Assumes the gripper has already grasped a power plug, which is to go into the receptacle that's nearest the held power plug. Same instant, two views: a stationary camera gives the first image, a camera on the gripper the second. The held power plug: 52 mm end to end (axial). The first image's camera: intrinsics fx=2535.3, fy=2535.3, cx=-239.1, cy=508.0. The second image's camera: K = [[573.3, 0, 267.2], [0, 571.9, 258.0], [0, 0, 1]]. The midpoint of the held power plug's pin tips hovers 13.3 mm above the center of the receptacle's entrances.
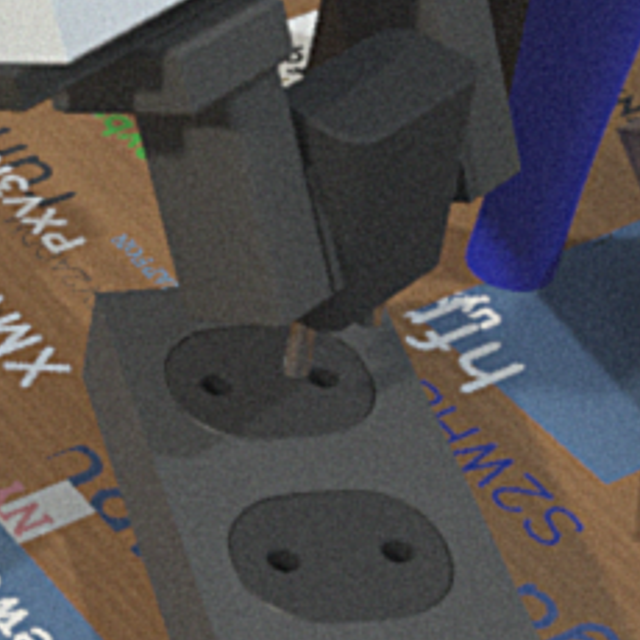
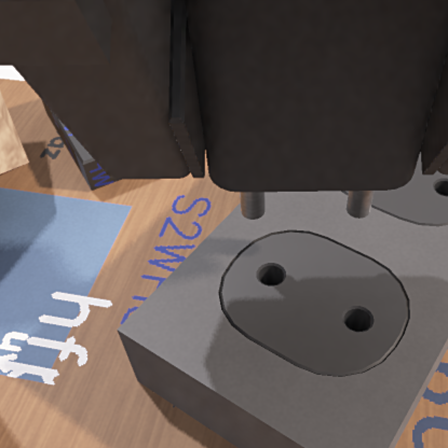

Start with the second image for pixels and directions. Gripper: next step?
Tilt the power plug's top 4° away from the viewer, pivoting on its lower end. Roll it 34° clockwise, as seen from its top. Shift the power plug 2.4 mm to the right and 9.1 mm toward the viewer. Then slide it straight in.
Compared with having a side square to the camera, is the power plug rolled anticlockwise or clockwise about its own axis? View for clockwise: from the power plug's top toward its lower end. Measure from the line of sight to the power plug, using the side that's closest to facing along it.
anticlockwise
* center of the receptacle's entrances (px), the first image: (269, 380)
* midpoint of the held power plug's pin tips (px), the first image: (332, 347)
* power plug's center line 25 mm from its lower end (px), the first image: (353, 225)
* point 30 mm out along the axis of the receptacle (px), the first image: (301, 246)
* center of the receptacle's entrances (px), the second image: (313, 295)
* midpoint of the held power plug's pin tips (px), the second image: (305, 211)
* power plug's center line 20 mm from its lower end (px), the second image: (310, 127)
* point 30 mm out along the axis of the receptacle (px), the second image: (322, 178)
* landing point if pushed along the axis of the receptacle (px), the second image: (303, 258)
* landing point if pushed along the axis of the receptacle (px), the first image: (317, 405)
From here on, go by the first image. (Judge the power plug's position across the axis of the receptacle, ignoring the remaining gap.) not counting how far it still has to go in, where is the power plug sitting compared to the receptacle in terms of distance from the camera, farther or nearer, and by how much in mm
nearer, 3.5 mm
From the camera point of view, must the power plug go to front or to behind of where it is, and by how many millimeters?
To behind, 3.5 mm
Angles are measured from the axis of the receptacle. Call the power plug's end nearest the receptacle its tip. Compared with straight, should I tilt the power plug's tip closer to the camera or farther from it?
Farther from the camera.
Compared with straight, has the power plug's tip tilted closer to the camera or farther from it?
Closer to the camera.
